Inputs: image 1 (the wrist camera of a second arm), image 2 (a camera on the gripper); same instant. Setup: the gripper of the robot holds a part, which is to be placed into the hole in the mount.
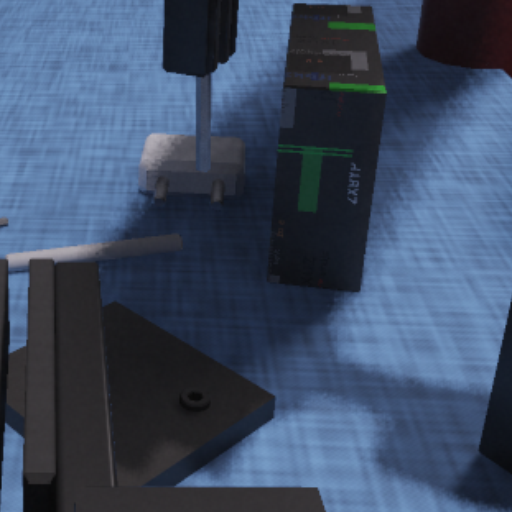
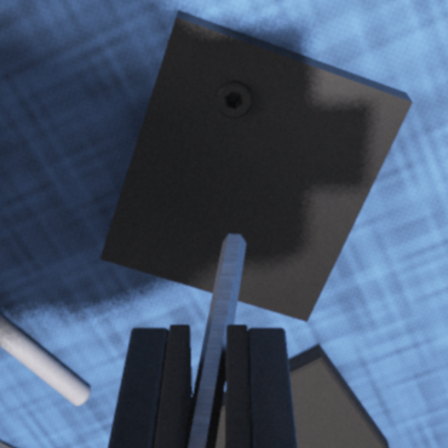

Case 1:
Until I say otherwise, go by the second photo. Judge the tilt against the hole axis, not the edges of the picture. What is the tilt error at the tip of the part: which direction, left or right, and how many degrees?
Right, 5°

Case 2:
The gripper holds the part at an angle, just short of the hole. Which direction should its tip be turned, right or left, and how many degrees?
Left, 5 degrees

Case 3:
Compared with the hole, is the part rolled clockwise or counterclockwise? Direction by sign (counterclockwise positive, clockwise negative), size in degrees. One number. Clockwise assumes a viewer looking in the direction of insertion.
+20

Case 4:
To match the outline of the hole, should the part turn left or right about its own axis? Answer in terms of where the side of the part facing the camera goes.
Right

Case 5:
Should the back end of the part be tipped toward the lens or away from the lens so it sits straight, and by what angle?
Toward the lens, 4°
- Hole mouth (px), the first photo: (195, 395)
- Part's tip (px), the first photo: (203, 169)
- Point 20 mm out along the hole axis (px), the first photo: (198, 324)
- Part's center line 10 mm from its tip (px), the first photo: (203, 123)
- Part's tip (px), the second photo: (234, 242)
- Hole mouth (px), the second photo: (234, 101)
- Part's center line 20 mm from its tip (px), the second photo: (217, 338)
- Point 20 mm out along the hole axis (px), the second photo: (234, 136)
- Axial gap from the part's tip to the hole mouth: 58.2 mm
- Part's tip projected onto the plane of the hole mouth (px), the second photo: (234, 104)
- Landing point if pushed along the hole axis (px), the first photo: (192, 395)
